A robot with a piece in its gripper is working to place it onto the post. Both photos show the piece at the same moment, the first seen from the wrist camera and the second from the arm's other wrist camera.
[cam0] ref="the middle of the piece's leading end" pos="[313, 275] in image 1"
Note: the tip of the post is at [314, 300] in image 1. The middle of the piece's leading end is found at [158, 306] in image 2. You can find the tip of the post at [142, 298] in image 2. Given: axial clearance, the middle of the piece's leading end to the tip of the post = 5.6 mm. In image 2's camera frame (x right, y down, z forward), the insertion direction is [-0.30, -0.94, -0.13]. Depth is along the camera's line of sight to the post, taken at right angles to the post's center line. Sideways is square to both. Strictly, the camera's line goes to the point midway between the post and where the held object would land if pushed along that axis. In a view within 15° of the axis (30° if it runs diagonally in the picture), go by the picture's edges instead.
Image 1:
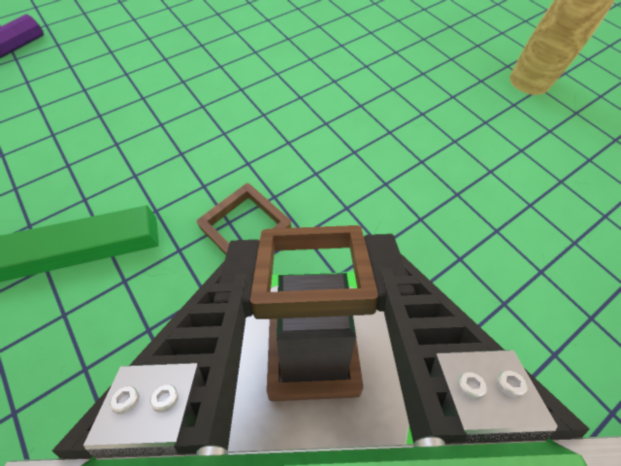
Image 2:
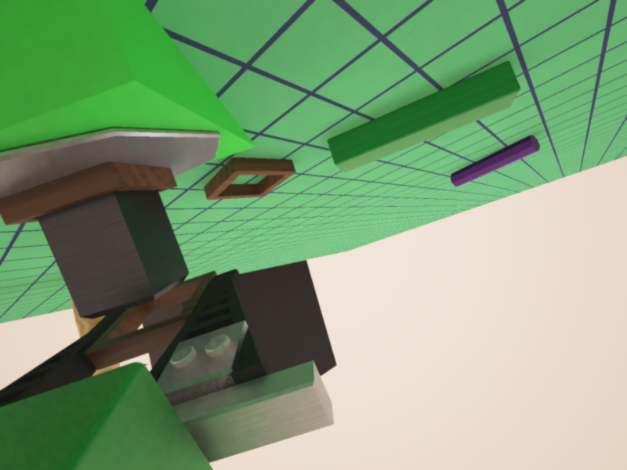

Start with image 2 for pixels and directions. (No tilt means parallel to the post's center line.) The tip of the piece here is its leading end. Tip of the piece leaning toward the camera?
Yes
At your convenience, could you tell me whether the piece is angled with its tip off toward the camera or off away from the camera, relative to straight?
Toward
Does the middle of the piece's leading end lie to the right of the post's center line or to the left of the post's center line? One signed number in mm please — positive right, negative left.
4
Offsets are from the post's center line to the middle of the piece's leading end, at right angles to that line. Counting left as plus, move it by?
4 mm
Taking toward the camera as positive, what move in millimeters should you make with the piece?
5 mm
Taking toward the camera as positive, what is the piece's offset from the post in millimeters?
-5 mm
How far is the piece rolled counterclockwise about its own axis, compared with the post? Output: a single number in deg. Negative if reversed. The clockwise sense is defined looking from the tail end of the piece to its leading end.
-1
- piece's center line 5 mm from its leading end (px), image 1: [312, 264]
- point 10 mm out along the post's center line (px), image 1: [315, 283]
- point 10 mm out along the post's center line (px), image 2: [153, 324]
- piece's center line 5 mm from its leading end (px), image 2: [164, 317]
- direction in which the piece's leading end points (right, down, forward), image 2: [-0.34, -0.89, -0.31]
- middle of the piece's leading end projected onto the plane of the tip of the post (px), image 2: [152, 292]
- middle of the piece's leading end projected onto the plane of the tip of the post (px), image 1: [313, 284]
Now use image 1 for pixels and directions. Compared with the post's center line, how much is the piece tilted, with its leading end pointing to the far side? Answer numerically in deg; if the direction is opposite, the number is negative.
-10
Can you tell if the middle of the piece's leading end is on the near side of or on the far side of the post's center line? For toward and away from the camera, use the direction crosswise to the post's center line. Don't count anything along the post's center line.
far side
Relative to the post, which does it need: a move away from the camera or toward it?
toward
